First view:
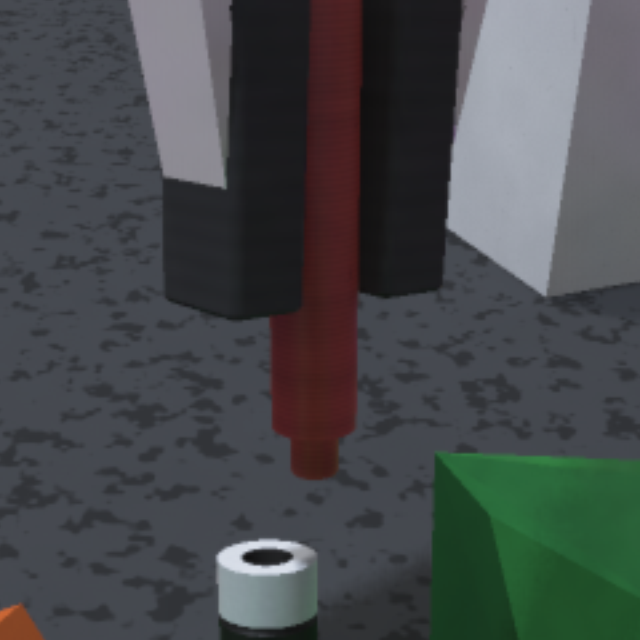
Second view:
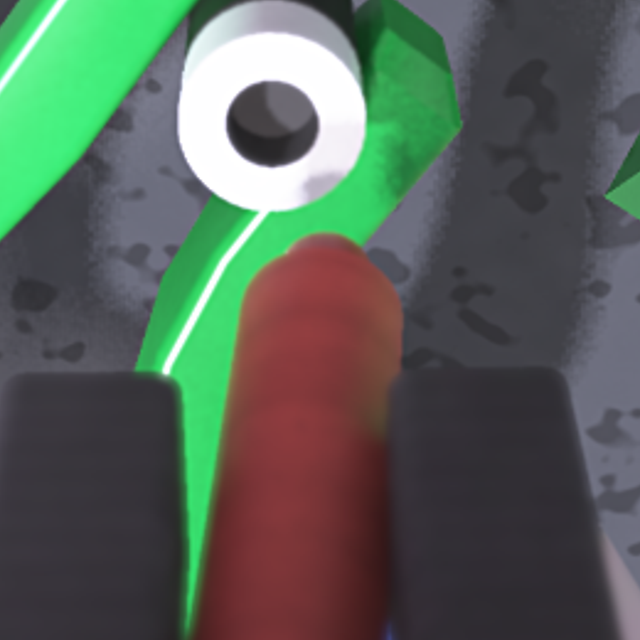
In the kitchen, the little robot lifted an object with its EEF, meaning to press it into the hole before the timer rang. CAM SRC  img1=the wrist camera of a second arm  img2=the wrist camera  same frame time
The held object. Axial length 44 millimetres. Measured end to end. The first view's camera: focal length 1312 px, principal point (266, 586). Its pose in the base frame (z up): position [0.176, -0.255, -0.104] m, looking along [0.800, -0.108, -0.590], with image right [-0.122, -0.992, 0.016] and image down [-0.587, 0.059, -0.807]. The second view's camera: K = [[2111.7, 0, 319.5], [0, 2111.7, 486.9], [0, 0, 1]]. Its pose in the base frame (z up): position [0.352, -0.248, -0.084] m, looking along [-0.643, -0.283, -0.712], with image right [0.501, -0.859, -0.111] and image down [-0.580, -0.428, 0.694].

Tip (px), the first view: (314, 470)
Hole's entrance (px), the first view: (267, 556)
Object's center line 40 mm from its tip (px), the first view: (312, 40)
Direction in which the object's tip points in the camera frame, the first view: [0.02, 0.88, 0.47]
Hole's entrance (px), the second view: (271, 124)
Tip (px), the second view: (326, 269)
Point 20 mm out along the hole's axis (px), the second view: (272, 281)
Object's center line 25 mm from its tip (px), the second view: (295, 563)
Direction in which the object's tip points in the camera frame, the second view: [0.06, -0.60, 0.80]
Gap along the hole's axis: 10 mm
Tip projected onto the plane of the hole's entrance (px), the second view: (322, 195)
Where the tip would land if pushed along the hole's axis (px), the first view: (314, 561)

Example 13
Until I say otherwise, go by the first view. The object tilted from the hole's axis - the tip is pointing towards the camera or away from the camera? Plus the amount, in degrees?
Away, 7 degrees

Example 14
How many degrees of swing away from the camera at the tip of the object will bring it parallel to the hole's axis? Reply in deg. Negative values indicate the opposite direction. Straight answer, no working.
-7

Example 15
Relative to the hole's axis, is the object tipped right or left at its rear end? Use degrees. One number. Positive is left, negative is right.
0

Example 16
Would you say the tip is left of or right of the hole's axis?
Right

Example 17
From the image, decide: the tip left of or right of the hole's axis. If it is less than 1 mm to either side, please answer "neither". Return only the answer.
Right

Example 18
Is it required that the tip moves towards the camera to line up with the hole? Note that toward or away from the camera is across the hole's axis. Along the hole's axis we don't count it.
No

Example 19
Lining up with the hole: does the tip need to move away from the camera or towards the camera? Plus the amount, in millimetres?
Away, 2 mm

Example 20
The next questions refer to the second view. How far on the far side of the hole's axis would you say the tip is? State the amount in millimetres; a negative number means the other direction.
4
